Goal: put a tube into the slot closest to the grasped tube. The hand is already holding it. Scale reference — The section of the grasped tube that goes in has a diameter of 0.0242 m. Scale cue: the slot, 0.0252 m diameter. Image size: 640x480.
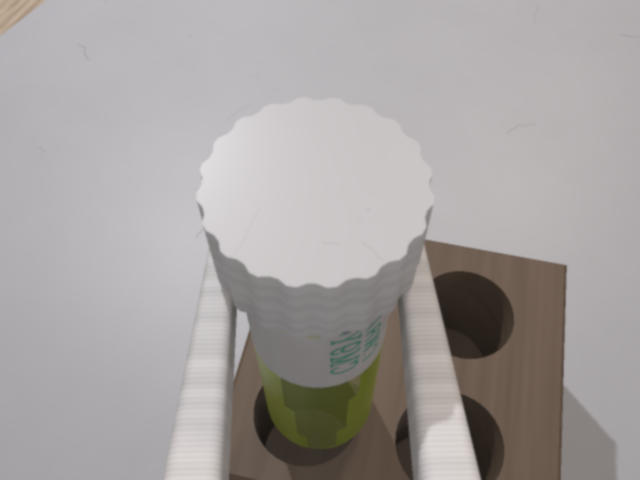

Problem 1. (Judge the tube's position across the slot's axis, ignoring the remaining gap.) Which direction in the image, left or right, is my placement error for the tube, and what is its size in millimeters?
Right, 3 mm

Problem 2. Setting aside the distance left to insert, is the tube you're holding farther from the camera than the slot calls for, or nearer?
Farther

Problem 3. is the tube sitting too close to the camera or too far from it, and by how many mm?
too far from the camera, 2 mm
